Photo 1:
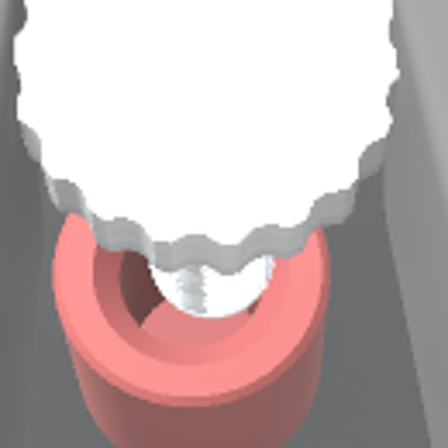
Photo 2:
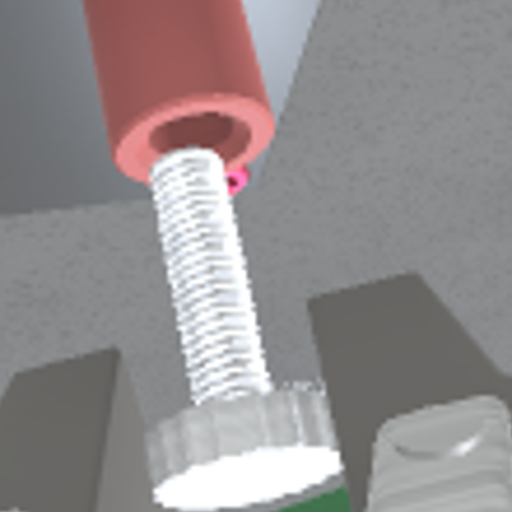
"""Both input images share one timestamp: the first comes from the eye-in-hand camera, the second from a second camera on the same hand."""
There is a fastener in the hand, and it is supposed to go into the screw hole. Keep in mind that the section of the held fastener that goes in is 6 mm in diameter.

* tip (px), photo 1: (212, 261)
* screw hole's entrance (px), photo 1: (191, 269)
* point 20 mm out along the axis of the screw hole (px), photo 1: (178, 122)
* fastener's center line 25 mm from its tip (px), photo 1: (206, 72)
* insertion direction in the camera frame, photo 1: [0.02, 0.35, 0.94]
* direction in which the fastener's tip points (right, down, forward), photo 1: [0.01, 0.33, 0.94]
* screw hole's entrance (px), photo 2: (193, 145)
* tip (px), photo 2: (185, 165)
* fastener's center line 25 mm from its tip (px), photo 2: (245, 459)
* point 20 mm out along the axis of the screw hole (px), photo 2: (244, 372)
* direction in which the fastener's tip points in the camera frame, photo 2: [-0.19, -0.93, 0.31]
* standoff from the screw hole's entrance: 1.7 mm
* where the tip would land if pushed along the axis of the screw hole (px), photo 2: (181, 147)
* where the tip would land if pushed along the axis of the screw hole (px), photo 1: (212, 271)
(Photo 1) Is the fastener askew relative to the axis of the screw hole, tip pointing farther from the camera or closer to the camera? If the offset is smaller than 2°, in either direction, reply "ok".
ok
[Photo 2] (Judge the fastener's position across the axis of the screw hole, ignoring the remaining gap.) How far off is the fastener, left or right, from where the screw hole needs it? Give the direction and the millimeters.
1.1 mm left
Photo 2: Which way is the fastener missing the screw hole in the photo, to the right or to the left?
It's missing it to the left.
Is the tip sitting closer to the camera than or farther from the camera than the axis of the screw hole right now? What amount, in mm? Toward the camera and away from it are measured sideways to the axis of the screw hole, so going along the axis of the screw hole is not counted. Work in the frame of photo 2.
closer, 0.1 mm
